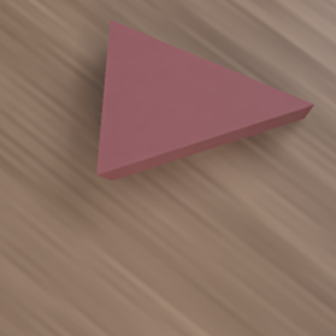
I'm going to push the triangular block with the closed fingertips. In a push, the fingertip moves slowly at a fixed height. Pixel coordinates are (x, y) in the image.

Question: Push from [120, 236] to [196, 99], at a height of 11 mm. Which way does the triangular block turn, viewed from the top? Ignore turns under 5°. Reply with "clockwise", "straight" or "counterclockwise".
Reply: straight
